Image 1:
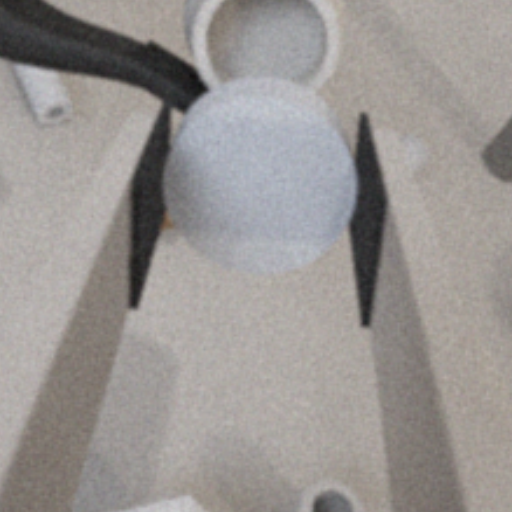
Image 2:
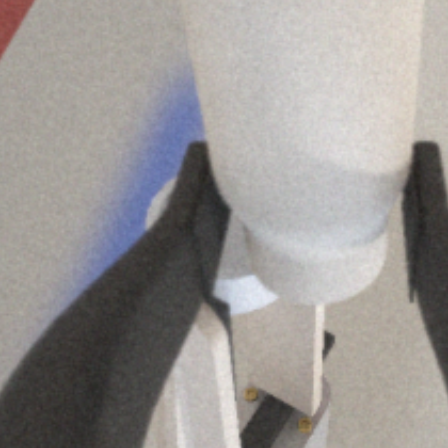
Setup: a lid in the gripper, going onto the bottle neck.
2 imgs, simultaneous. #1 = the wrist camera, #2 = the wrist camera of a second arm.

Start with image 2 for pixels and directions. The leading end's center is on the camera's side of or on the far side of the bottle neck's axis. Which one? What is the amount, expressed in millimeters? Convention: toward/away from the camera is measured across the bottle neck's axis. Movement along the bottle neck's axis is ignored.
Far side, 14.3 mm

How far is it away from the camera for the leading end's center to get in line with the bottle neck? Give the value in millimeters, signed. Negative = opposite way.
-14.3

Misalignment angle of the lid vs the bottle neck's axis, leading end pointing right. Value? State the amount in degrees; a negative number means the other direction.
4

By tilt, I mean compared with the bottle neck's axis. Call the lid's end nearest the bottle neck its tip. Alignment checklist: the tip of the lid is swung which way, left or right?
right
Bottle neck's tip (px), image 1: (266, 42)
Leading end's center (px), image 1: (261, 163)
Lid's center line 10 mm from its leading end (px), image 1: (259, 184)
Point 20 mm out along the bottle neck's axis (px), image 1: (269, 66)
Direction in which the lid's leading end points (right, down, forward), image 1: [0.04, -0.32, 0.95]
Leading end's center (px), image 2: (228, 213)
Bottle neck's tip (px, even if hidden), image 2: (317, 247)
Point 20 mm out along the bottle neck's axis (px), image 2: (321, 306)
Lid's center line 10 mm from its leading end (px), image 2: (230, 244)
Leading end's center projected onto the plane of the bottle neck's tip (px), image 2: (227, 206)
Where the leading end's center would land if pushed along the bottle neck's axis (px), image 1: (261, 159)

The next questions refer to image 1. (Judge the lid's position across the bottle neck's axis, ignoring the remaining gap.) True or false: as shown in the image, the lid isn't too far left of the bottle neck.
False

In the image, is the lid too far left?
Yes

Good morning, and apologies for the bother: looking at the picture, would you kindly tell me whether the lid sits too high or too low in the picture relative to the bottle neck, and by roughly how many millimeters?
Too low, by 22.2 mm

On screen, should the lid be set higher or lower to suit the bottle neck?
higher
